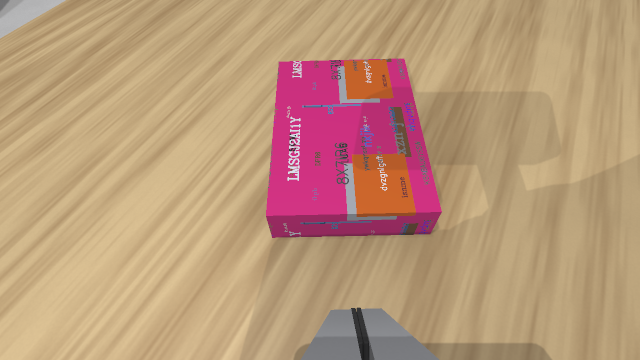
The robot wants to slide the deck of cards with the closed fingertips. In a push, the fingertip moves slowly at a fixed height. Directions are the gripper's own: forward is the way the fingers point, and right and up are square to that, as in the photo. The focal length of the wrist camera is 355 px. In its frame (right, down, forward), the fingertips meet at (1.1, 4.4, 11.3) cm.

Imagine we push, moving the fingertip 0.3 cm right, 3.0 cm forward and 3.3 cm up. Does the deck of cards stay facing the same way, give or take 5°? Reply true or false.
true

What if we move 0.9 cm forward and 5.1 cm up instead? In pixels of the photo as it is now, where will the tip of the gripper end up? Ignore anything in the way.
(349, 156)

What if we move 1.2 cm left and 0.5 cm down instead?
(318, 332)
